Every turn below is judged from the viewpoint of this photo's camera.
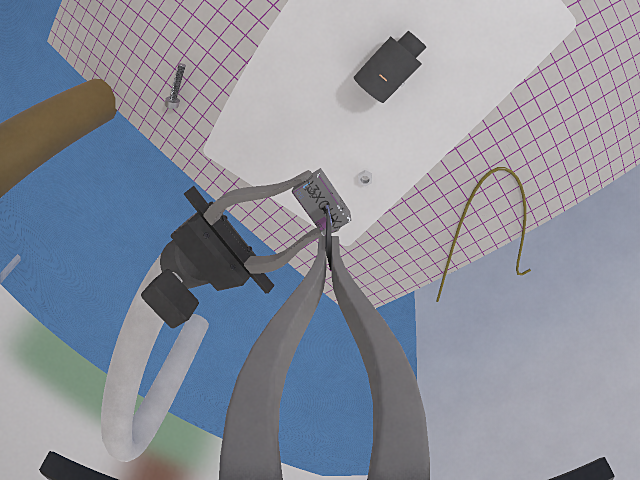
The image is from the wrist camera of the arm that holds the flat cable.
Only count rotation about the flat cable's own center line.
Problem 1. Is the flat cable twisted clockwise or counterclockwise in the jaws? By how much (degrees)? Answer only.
11° counterclockwise
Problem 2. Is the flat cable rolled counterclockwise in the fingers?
yes
